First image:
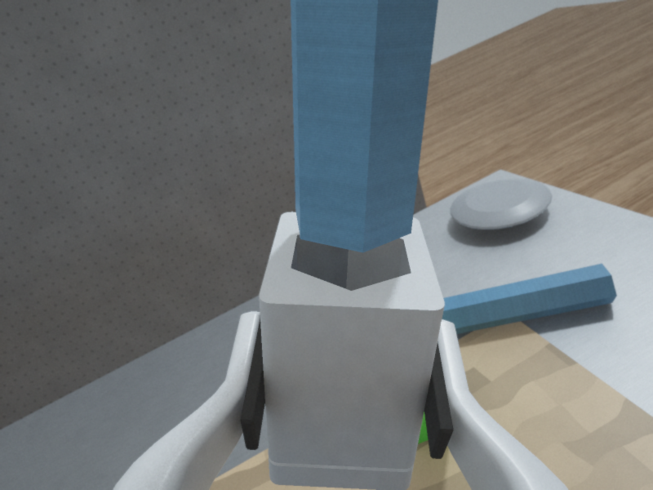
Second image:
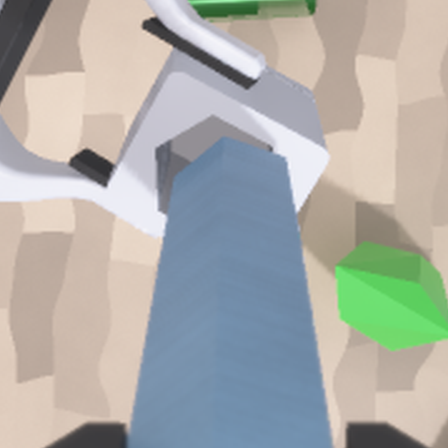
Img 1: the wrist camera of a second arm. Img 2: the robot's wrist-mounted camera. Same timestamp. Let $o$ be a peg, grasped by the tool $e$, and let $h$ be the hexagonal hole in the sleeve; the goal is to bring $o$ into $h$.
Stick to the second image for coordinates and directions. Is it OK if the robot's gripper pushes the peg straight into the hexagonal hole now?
Not yet. Turn the peg 9 degrees clockwise, as seen from its rear end. Move the peg 4 mm left and 2 mm toward the camera. Then slide it straight in.
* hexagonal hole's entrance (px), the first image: [350, 252]
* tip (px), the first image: [350, 221]
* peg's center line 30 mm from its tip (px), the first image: [357, 70]
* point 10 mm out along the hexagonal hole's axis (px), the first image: [353, 208]
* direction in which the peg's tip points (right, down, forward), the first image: [-0.01, 0.87, 0.49]
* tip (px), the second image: [236, 197]
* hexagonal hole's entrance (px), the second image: [214, 179]
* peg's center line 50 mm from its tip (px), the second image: [236, 300]
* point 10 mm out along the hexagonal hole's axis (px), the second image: [213, 195]
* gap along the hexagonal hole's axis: 5 mm
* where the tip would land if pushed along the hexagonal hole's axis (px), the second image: [236, 189]
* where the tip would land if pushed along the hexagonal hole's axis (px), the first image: [349, 241]
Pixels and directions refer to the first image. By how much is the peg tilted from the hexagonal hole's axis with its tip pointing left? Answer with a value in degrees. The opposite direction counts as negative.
-1
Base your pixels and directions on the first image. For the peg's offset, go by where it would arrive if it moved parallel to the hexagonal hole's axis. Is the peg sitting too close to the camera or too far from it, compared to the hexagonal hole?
Too far
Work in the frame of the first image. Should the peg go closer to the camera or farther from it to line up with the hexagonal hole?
Closer
